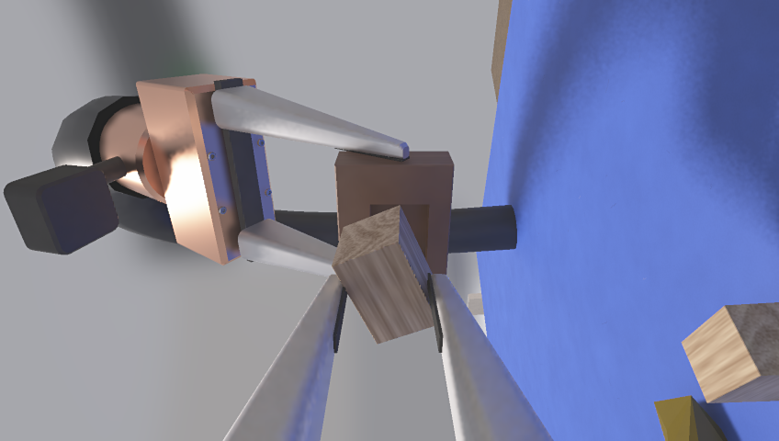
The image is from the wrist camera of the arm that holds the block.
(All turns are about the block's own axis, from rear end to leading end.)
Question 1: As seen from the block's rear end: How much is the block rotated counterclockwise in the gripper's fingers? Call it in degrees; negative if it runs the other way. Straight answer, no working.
24
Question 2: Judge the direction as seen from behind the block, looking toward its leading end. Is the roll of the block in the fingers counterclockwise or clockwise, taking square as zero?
counterclockwise
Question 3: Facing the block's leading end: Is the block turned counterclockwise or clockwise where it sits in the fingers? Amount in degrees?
24° clockwise
